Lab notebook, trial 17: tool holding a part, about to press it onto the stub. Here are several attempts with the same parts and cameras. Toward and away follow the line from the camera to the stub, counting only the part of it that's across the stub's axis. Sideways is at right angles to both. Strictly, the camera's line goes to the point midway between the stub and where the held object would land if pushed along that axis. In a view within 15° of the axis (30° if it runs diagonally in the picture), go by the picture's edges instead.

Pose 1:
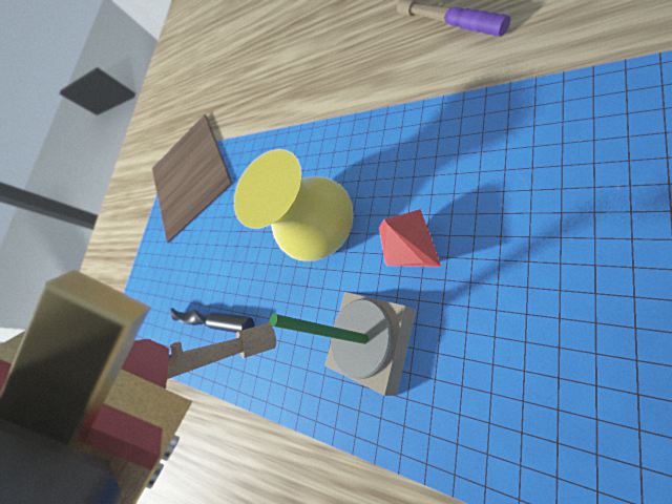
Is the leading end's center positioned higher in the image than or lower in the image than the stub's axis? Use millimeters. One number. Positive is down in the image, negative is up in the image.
+6

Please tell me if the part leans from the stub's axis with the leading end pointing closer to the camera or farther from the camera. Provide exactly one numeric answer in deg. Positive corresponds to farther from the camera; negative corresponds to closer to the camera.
-18

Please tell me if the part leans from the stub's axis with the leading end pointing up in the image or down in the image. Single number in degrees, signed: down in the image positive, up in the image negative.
-25
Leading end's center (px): [272, 335]
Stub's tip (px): [273, 320]
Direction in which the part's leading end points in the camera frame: [0.87, -0.15, 0.48]

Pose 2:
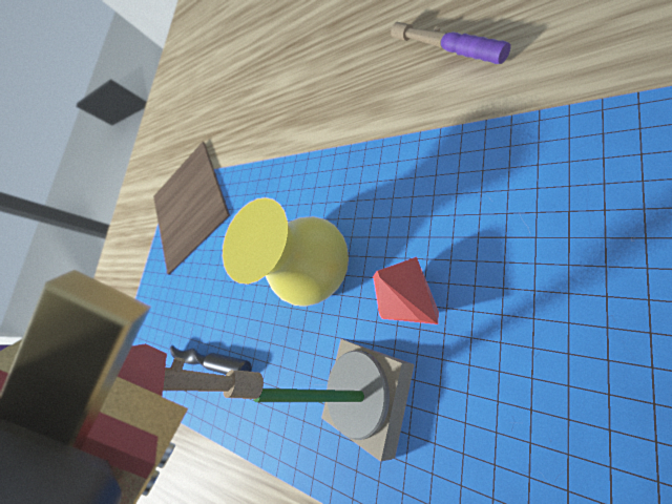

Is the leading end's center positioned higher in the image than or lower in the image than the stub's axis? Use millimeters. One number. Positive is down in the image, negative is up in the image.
-3

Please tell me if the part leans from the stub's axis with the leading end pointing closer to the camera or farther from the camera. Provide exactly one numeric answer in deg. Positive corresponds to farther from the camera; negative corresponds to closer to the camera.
-1

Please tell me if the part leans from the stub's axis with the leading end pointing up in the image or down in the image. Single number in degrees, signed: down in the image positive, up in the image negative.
+2
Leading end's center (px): [257, 385]
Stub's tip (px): [256, 395]
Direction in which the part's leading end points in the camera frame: [0.74, 0.32, 0.59]

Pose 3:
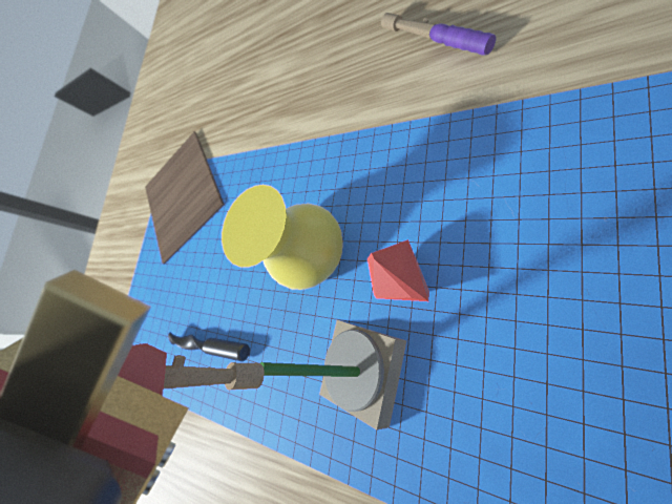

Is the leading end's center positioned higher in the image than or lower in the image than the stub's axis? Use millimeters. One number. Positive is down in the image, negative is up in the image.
+3

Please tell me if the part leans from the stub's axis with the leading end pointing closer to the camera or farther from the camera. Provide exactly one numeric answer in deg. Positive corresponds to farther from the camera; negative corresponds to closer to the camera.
-1

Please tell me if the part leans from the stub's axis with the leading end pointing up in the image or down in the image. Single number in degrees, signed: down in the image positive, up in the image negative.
-1
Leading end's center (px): [257, 375]
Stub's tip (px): [261, 368]
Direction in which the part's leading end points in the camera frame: [0.72, 0.25, 0.65]

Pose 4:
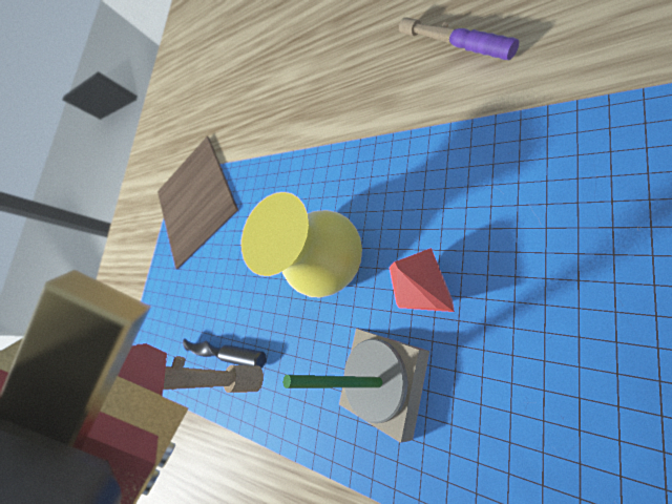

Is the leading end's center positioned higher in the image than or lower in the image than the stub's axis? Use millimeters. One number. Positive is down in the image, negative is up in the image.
-1

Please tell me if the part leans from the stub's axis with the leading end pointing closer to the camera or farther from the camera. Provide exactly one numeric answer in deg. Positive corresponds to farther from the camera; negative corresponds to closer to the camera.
0

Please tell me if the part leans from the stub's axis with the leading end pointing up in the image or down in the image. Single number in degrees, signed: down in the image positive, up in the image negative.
0
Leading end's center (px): [257, 378]
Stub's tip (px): [286, 381]
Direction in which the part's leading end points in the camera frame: [0.72, 0.28, 0.64]

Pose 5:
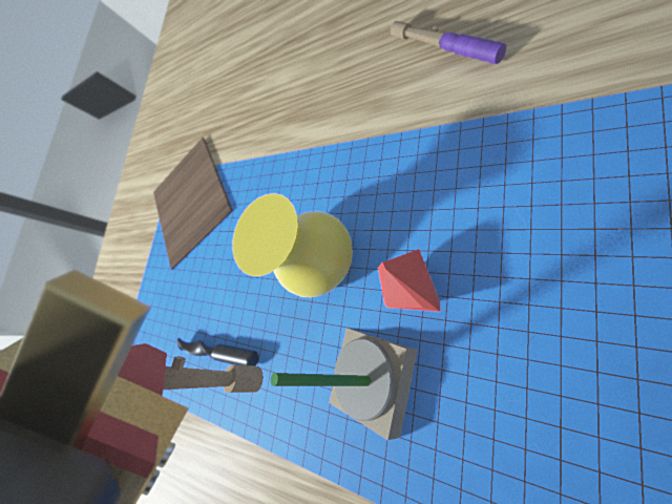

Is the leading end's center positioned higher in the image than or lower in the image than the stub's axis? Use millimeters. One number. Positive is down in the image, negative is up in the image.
0

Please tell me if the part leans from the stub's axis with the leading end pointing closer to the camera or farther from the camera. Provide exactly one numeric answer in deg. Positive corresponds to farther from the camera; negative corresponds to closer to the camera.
0

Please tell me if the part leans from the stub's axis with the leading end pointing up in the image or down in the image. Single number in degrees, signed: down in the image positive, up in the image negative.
0
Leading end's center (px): [256, 379]
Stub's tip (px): [273, 379]
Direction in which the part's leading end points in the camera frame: [0.72, 0.28, 0.64]

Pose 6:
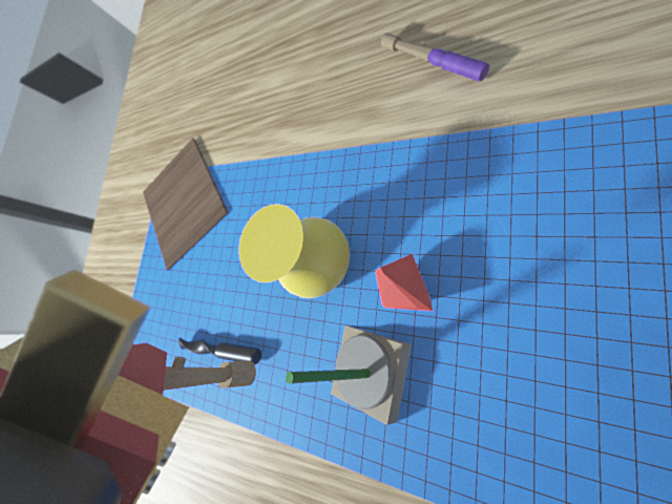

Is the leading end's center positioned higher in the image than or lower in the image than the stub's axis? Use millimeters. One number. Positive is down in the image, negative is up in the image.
-3

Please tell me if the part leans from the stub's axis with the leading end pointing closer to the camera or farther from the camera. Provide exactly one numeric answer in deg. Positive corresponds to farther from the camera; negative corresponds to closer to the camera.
+6

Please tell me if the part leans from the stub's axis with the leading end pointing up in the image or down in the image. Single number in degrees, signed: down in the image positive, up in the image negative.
-1
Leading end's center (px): [248, 373]
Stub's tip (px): [289, 377]
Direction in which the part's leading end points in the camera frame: [0.59, 0.26, 0.76]

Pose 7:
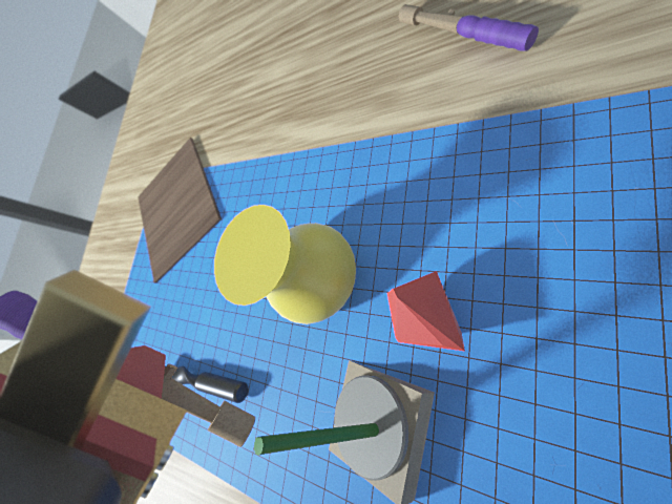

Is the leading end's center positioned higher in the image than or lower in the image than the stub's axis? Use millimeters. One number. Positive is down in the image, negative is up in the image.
-4

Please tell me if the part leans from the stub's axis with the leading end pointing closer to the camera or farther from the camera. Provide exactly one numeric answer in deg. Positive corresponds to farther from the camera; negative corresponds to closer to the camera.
-20

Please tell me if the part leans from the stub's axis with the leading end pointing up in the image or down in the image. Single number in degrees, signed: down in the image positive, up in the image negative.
+29
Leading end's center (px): [248, 431]
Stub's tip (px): [258, 445]
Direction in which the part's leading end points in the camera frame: [0.85, 0.52, 0.11]

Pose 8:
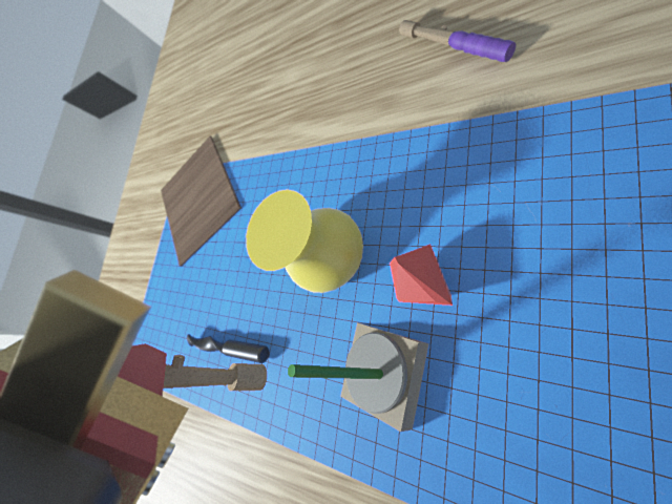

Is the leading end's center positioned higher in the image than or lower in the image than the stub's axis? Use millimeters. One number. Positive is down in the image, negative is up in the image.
+3

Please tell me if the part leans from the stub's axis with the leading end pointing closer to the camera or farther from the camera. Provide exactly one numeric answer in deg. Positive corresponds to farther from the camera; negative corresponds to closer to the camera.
-5

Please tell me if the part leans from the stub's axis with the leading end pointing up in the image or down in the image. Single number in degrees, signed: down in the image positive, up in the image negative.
-1
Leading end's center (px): [261, 377]
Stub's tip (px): [291, 370]
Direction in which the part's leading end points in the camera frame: [0.78, 0.24, 0.58]
